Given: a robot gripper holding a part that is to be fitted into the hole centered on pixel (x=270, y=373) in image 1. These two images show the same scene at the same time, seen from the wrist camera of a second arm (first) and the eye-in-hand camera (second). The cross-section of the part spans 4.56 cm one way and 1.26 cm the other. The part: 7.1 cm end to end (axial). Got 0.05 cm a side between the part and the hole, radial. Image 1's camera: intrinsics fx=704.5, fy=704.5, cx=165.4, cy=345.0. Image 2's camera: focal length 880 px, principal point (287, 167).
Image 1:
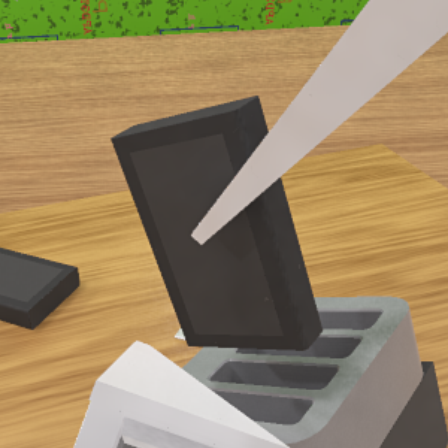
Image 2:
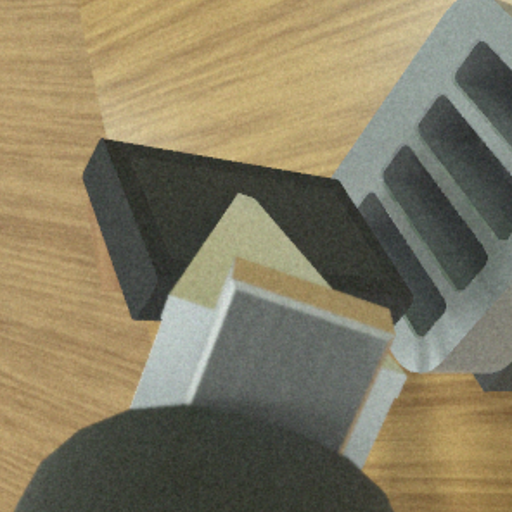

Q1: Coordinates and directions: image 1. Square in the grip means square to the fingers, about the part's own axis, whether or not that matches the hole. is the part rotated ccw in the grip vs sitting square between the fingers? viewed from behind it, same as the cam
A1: no
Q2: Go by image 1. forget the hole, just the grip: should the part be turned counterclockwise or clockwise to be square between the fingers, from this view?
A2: counterclockwise
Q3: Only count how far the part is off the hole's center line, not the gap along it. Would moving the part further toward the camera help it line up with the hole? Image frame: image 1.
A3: No
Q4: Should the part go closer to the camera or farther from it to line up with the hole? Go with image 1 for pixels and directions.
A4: Farther
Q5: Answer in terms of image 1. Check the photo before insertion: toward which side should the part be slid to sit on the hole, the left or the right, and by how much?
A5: The right, 2 mm
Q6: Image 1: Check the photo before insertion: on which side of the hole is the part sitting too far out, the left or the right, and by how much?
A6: The left, 2 mm
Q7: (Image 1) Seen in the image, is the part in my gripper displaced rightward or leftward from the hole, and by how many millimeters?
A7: Leftward, 2 mm
